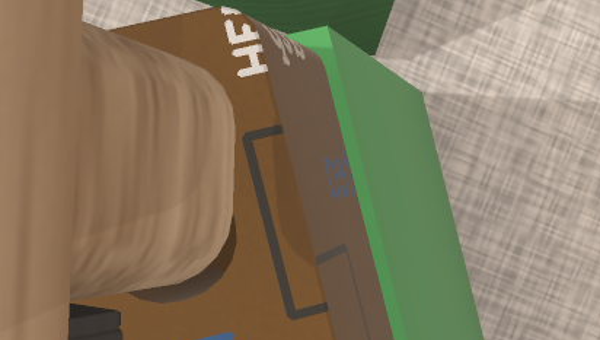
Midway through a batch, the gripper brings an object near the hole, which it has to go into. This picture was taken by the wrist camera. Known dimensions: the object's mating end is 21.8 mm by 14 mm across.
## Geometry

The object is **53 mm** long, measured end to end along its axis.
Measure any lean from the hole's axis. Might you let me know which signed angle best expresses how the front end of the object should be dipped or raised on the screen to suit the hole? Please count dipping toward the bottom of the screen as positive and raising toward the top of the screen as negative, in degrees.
-4°

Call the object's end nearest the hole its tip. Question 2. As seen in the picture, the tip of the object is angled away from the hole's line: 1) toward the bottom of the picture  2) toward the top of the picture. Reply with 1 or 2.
1

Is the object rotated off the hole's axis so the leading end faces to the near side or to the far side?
near side

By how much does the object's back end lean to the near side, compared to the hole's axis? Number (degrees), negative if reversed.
-5

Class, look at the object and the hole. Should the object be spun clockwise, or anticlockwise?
anticlockwise

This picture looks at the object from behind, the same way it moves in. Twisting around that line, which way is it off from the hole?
Clockwise.

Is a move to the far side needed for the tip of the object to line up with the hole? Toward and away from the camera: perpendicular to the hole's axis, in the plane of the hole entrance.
yes

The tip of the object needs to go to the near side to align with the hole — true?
no

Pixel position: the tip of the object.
(159, 170)

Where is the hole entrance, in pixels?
(158, 201)

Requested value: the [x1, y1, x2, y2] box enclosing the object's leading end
[82, 58, 235, 285]

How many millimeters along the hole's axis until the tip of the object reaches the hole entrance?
11.5 mm

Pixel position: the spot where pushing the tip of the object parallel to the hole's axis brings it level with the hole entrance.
(205, 169)

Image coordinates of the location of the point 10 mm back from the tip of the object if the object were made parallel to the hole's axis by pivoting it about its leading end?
(106, 172)

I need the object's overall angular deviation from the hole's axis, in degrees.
6
